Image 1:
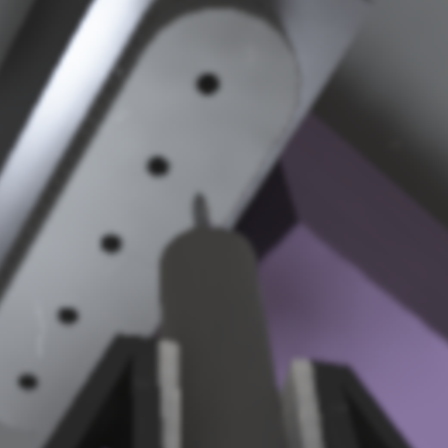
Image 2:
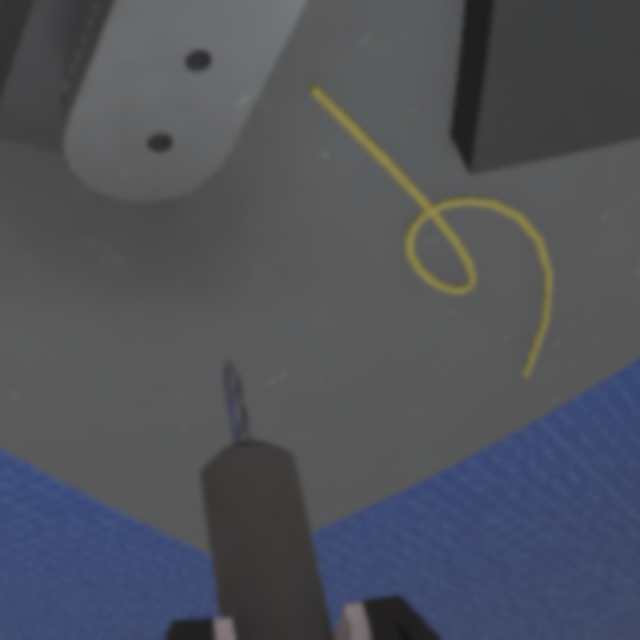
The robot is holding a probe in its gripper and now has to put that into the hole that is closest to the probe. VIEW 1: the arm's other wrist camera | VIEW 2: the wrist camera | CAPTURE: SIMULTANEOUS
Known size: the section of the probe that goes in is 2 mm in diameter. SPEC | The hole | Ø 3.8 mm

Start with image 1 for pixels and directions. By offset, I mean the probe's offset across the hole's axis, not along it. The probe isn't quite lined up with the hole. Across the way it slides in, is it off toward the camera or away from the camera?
toward
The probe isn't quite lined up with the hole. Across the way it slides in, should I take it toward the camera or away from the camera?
away
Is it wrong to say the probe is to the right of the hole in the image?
Yes
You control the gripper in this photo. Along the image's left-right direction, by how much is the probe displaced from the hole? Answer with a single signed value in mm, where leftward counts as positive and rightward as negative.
+3.5 mm
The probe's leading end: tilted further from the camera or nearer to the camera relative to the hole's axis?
Nearer
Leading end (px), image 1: (198, 192)
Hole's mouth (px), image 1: (208, 84)
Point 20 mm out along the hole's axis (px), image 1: (219, 139)
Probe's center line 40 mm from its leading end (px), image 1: (224, 421)
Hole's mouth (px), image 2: (160, 143)
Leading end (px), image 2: (227, 357)
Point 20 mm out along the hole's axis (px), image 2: (175, 243)
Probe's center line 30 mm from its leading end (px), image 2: (268, 586)
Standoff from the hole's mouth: 38.3 mm
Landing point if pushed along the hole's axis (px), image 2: (188, 146)
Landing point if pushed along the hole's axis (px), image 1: (181, 74)
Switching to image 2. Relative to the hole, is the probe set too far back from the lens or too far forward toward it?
Too far back from the lens, 1.6 mm.
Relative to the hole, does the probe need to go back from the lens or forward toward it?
Forward toward the lens, 1.6 mm.
